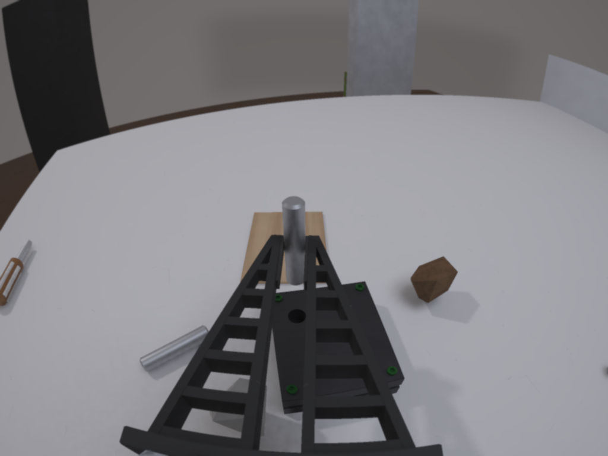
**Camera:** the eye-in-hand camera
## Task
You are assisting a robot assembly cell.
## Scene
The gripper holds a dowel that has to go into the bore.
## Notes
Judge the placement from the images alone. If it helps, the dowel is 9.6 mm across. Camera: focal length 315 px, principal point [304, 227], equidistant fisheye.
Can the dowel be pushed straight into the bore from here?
Yes. It's lined up and straight, so slide it straight in.
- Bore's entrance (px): [296, 316]
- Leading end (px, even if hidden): [295, 280]
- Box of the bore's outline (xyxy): [287, 309, 306, 323]
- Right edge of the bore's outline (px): [306, 315]
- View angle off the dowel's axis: 44°
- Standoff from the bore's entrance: 0.0294 m
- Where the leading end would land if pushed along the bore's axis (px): [297, 315]
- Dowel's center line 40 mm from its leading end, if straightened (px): [293, 213]
